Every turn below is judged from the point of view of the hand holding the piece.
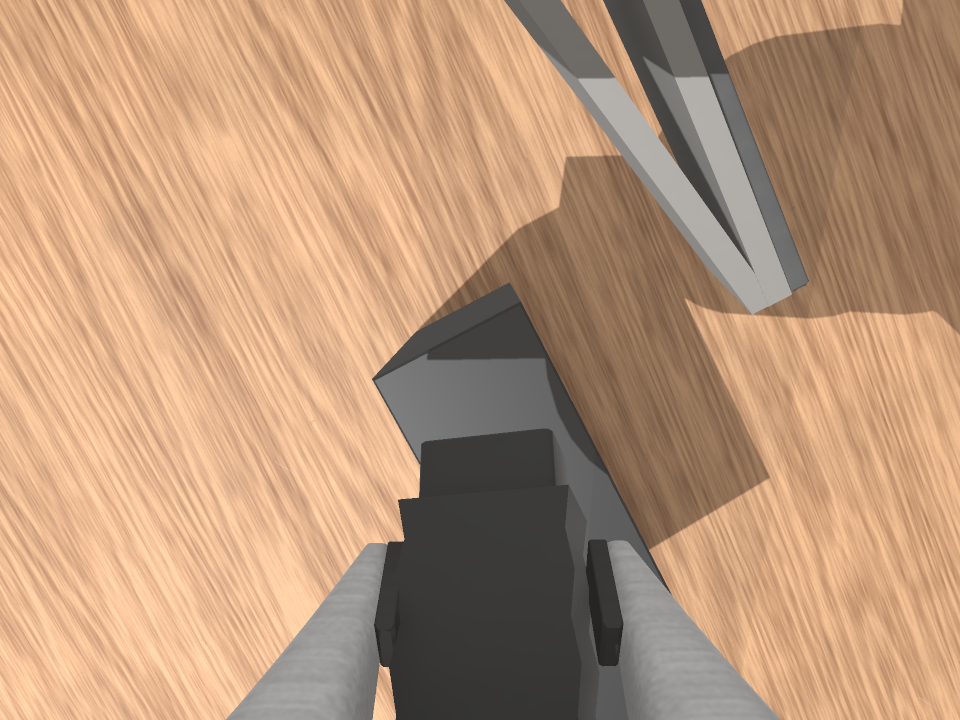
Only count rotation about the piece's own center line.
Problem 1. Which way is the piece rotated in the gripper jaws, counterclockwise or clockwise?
Counterclockwise
